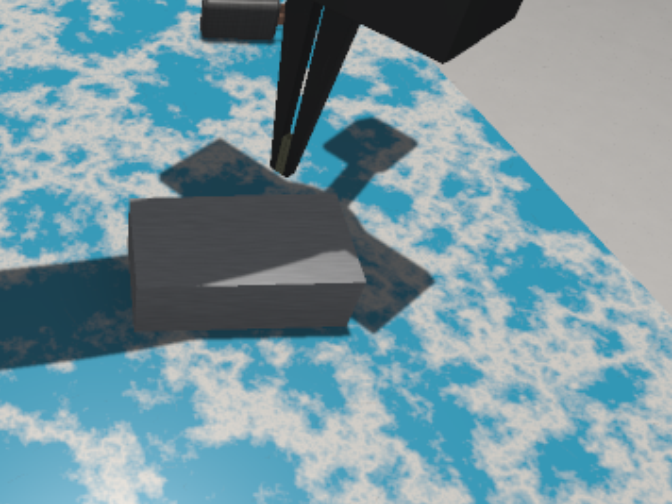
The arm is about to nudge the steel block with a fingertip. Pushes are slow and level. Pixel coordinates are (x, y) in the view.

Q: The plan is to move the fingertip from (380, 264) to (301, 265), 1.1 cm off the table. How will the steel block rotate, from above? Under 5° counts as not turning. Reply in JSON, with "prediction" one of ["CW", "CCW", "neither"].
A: {"prediction": "neither"}
